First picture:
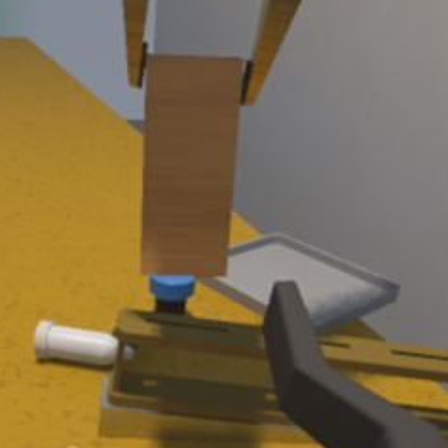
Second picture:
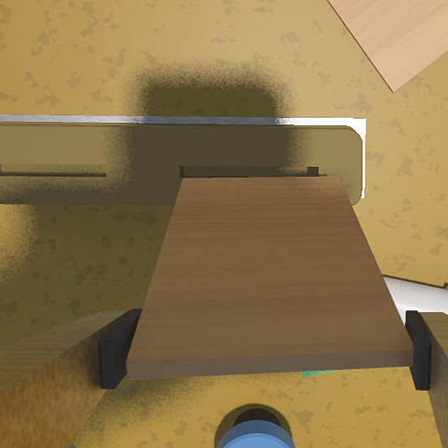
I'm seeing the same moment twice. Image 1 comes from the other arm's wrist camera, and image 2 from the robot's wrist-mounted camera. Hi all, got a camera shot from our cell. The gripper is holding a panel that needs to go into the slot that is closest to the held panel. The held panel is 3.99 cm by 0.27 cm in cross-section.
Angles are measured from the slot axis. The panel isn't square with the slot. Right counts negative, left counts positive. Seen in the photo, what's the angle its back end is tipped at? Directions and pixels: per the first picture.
8.1°

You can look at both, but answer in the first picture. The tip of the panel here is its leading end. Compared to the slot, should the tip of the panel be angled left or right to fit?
Left.

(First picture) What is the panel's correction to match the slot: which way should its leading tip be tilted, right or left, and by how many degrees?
Left, 8.1 degrees

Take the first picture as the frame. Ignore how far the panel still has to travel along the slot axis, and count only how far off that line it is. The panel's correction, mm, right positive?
6.4 mm

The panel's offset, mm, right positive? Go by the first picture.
-6.4 mm

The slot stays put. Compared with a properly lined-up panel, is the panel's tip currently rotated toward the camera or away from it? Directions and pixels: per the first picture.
The tip is rotated 9.1° toward the camera.

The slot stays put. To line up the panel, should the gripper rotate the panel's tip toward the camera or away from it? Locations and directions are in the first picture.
Rotate the tip 9.1° away from the camera.

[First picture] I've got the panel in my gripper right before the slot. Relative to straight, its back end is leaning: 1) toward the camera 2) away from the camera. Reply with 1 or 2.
2
